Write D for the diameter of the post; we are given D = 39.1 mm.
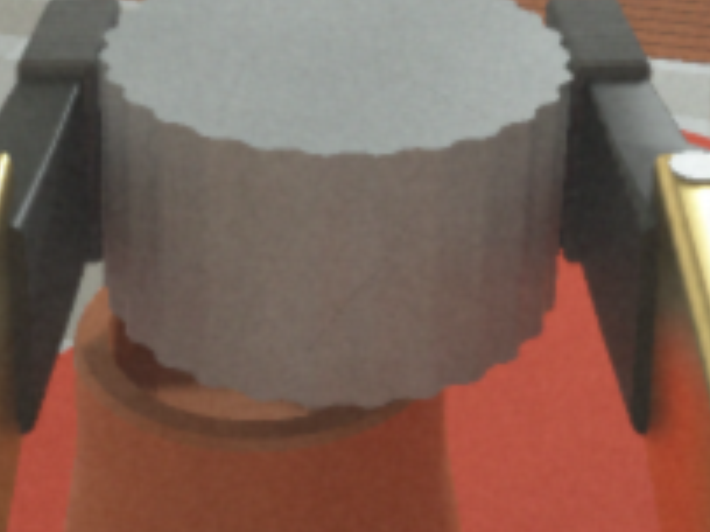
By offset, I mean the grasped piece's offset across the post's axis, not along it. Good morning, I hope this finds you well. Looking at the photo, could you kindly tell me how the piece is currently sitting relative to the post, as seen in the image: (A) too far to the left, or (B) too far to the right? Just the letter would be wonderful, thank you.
B

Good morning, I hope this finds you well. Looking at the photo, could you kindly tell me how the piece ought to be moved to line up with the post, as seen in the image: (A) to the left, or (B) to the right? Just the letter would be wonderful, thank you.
A

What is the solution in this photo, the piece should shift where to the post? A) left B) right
A

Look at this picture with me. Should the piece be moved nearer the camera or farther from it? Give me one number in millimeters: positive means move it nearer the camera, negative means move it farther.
-1.7 mm
